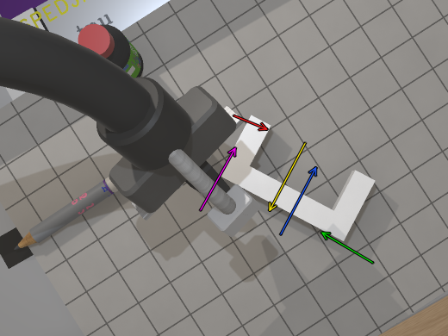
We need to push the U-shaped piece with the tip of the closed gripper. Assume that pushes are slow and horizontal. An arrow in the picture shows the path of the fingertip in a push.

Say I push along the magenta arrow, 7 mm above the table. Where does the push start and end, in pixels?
From (200, 210) to (235, 148)

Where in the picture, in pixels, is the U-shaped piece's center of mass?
(292, 186)

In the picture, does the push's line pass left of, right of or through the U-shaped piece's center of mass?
Left of it

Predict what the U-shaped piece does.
It slides, and turns clockwise by about 20° (seen from above).
